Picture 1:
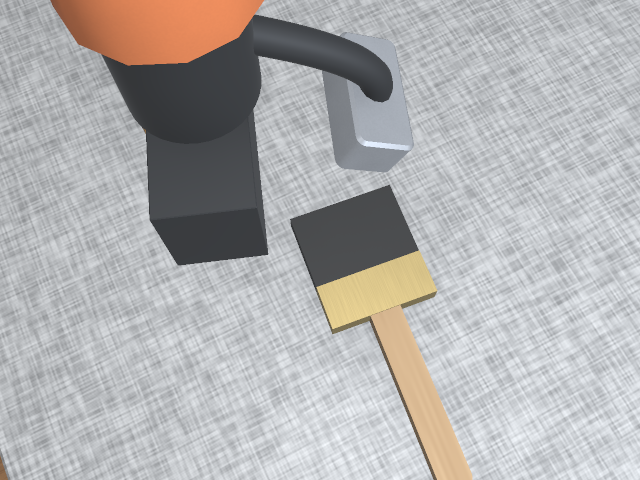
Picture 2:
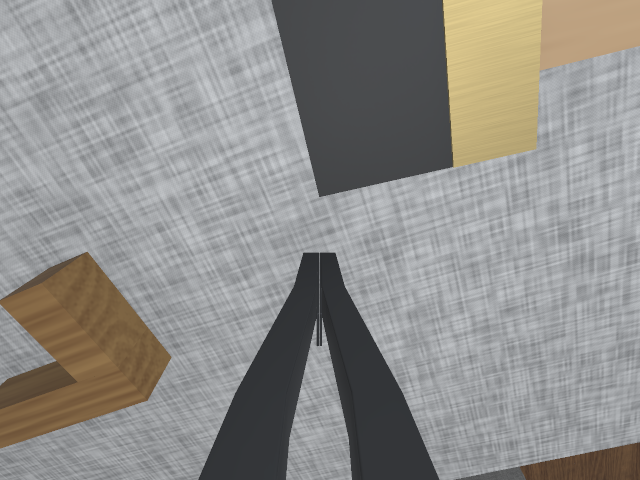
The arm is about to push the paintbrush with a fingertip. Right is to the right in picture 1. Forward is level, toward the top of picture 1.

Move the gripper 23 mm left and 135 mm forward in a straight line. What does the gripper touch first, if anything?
The L-shaped block
